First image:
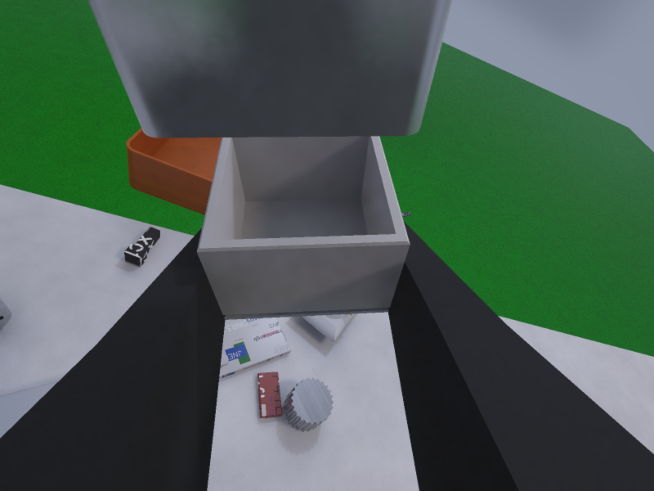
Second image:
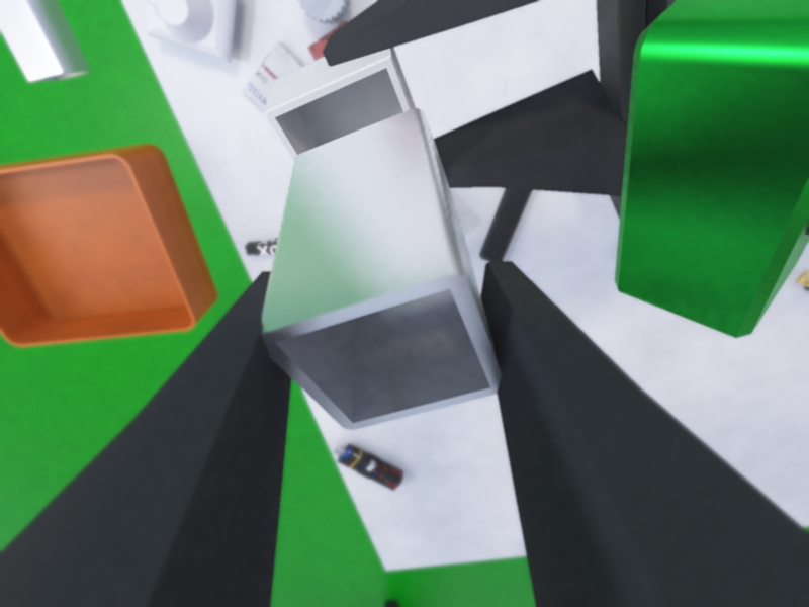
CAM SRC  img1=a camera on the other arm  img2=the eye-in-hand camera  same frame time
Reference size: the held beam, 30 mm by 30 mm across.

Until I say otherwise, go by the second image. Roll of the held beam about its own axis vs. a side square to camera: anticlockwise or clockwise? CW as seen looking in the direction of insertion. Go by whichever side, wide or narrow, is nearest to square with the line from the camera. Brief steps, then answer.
Across its tip, its midline runs from (322, 212) to (443, 168)
Square to the camera, that would run from (316, 194) to (445, 187)
So it's rolled about 19° anticlockwise
So: Anticlockwise
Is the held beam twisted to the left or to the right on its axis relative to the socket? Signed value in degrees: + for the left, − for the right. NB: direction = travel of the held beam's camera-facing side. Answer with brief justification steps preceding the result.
Across its tip, its midline runs from (322, 212) to (443, 168)
Matched to the socket, that would run from (323, 213) to (442, 167)
So it's rolled about 1° to the right
So: -1
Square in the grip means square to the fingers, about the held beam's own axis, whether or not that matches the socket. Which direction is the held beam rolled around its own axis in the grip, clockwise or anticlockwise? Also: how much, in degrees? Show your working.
Across its tip, its midline runs from (322, 212) to (443, 168)
Square in the fingers, that would run from (315, 194) to (445, 188)
So it's rolled about 20° anticlockwise
So: 20 degrees anticlockwise
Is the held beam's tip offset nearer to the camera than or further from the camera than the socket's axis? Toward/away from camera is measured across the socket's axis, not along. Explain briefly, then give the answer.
The second image: tip at (381, 191), socket at (355, 148)
The first image: tip at (286, 71), socket at (303, 177)
Let g be the gap along the axis, d the offset away from the second image's camera, and s the offset to the right in the second image
s ≈ 5.9 mm
In the second image it looks 9.1 mm out along the axis: 0.45 g + 0.89 d - 0.05 s = 9.1
In the first image it looks 13.7 mm out along the axis: 0.77 g + 0.25 d - 0.58 s = 13.7
Solving: g = 22.5 mm, d = -0.8 mm
So: Nearer
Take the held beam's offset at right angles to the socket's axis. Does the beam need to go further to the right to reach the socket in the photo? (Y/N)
N
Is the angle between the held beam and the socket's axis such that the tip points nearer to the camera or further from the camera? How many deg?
0 degrees
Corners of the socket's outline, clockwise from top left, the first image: (231, 133), (369, 131), (395, 234), (211, 240)
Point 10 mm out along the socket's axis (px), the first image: (301, 131)
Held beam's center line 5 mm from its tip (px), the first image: (284, 29)
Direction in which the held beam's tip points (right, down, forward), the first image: [-0.03, 0.64, 0.77]
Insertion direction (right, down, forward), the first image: [-0.03, 0.64, 0.77]
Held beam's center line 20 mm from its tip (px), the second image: (384, 245)
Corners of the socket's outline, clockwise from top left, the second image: (274, 117), (386, 67), (427, 175), (331, 211)
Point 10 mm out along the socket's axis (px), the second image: (355, 166)
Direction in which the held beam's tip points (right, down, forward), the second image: [-0.07, -0.72, 0.69]
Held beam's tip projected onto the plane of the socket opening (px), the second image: (378, 145)
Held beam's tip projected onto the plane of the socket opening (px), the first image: (294, 198)
